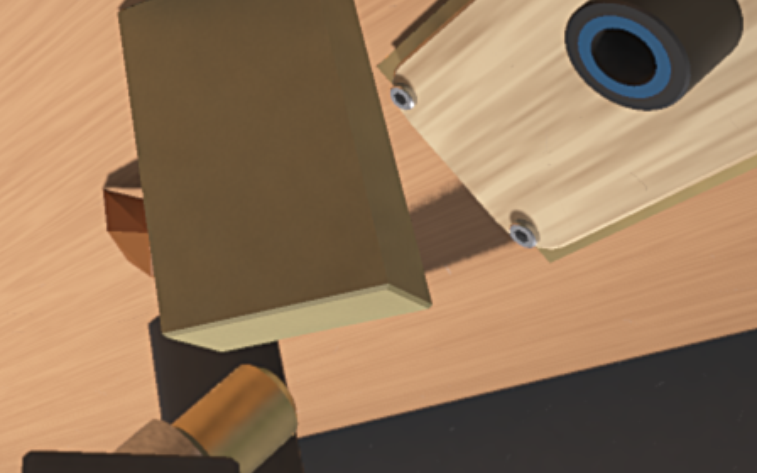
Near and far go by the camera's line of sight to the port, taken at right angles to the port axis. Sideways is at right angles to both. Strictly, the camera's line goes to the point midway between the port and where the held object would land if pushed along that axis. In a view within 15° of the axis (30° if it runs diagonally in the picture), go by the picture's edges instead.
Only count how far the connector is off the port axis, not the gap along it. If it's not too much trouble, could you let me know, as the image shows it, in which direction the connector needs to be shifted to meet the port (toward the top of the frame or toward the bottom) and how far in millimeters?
Toward the top of the frame, 3.2 mm

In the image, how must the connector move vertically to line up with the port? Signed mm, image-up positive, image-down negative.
+3.2 mm
